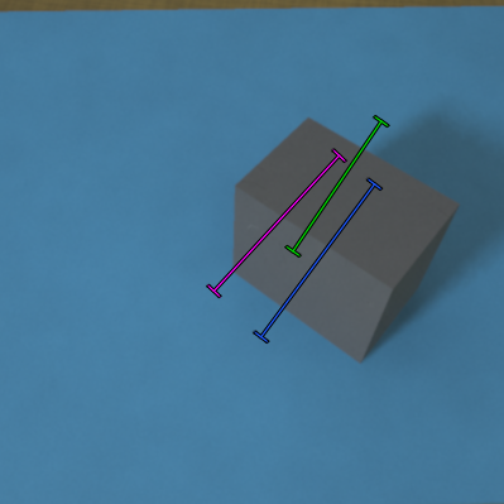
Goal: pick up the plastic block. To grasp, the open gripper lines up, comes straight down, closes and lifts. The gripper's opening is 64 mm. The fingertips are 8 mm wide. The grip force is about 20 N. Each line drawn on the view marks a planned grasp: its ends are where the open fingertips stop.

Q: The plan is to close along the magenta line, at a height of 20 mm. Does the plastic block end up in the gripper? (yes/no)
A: yes
